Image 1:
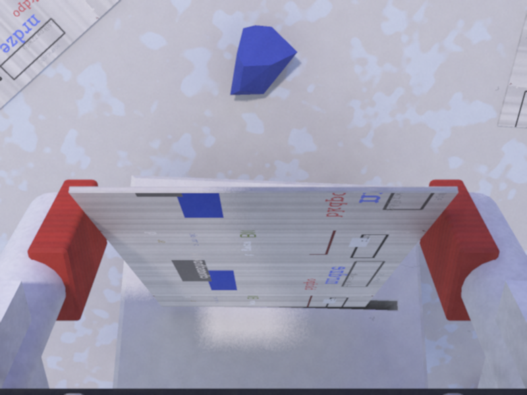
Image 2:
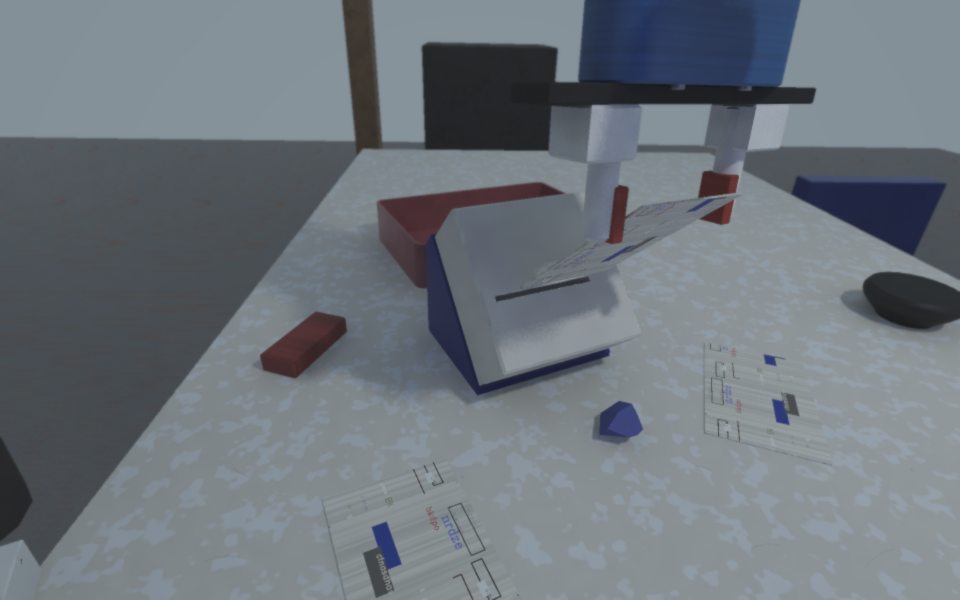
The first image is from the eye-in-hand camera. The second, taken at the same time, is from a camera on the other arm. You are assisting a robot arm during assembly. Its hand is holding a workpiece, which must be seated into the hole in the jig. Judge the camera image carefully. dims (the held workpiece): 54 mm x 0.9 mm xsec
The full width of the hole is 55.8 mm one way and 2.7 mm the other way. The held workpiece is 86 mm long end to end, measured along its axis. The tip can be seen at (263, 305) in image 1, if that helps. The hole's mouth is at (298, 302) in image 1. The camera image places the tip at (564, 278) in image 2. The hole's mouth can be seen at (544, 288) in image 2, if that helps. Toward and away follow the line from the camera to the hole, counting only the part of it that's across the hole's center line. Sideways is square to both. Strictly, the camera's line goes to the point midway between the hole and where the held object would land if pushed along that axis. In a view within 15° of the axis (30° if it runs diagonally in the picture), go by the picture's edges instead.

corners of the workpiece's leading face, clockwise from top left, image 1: (167, 303), (359, 303), (359, 306), (167, 306)
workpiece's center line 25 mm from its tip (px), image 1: (263, 284)
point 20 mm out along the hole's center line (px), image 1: (309, 288)
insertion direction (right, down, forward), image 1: [-0.08, 0.33, 0.94]
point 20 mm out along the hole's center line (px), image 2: (563, 274)
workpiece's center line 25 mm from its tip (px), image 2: (594, 260)
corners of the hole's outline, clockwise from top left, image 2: (494, 296), (588, 276), (590, 280), (496, 301)
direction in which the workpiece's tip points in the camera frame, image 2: [-0.40, 0.29, 0.87]
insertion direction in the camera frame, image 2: [-0.33, 0.29, 0.90]
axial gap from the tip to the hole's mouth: 4.4 mm
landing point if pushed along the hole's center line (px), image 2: (560, 281)
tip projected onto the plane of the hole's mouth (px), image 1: (262, 308)
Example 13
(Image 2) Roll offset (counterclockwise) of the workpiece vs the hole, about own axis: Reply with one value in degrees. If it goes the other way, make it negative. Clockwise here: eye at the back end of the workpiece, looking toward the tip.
1
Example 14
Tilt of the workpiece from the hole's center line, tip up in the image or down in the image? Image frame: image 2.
up
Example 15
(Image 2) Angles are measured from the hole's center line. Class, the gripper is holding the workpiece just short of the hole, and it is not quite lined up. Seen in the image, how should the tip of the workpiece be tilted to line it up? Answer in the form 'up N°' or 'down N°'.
down 2°
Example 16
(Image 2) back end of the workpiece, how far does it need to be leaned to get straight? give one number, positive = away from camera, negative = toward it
-4°
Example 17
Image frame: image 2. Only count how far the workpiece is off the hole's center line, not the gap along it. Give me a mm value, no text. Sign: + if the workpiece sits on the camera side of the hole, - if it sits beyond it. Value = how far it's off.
-10.0
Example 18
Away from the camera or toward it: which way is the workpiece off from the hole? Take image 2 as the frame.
away
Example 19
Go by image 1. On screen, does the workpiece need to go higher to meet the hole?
Yes
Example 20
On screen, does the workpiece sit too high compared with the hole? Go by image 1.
No
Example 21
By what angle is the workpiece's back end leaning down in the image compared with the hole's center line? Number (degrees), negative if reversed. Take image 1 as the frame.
-1
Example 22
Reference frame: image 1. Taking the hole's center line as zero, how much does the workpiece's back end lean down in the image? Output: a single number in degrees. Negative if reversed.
-1
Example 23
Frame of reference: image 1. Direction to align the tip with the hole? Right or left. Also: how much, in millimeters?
right, 10.0 mm
